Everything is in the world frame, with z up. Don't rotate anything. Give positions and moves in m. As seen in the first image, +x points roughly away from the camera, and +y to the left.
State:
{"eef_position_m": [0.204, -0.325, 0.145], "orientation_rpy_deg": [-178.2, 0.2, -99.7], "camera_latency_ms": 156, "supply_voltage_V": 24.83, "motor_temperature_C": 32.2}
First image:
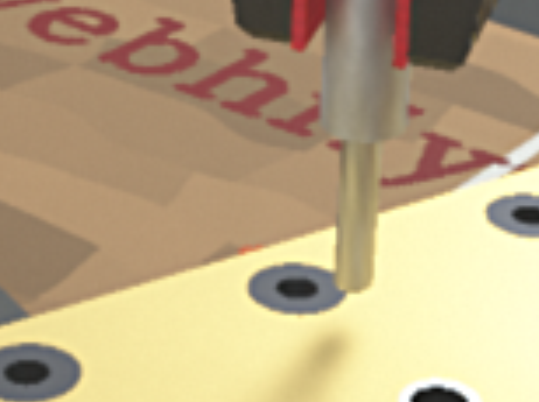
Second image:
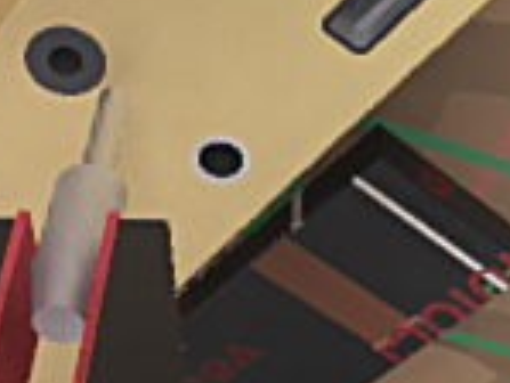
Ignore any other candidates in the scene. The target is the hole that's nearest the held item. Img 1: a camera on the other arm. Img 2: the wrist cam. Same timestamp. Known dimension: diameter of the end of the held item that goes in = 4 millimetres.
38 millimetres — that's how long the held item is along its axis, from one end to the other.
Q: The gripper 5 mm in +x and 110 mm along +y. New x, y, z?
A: [0.209, -0.215, 0.145]
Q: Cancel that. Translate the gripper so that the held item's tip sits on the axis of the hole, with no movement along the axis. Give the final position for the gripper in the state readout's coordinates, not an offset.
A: [0.208, -0.319, 0.145]
